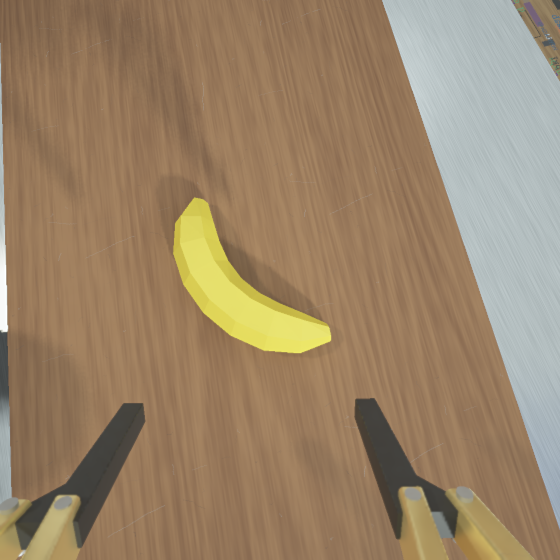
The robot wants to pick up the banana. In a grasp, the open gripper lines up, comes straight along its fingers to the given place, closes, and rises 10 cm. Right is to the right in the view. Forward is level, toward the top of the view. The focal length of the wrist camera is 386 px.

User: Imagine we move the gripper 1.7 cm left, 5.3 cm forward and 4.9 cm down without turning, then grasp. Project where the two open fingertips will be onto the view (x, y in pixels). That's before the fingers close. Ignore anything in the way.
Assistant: [150, 308] and [303, 306]

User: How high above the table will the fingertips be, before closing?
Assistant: 2.9 cm

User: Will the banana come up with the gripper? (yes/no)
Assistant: no
